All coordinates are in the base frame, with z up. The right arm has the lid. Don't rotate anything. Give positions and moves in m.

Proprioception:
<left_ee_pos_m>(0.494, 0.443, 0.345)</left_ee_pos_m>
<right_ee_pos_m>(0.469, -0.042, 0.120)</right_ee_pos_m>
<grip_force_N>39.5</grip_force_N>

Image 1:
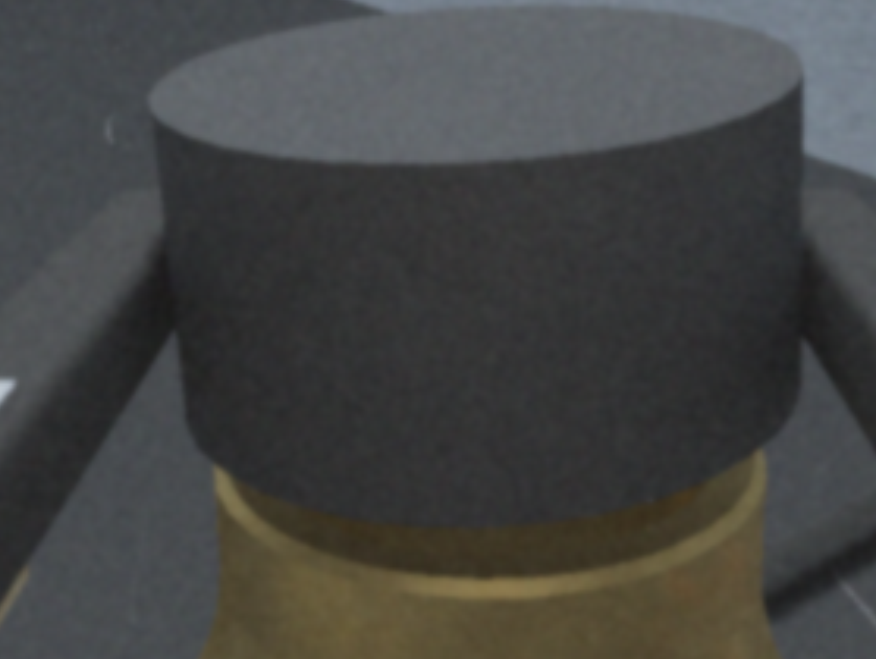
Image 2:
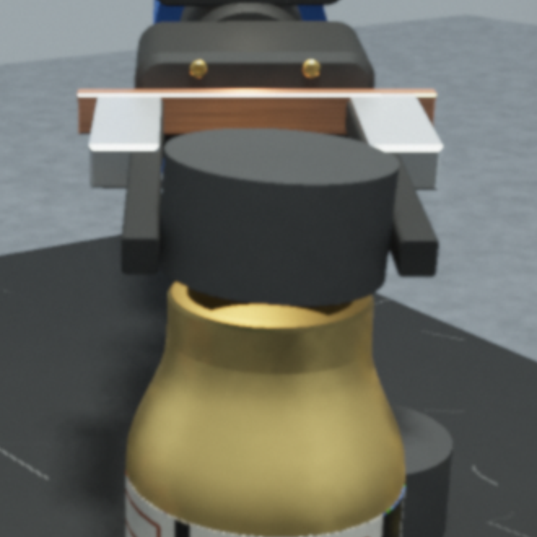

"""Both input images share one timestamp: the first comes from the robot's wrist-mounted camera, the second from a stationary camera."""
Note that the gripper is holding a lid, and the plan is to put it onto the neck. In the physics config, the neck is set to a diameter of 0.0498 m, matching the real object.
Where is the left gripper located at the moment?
(0.494, 0.443, 0.345)
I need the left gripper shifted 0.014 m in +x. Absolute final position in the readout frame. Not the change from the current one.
(0.508, 0.443, 0.345)
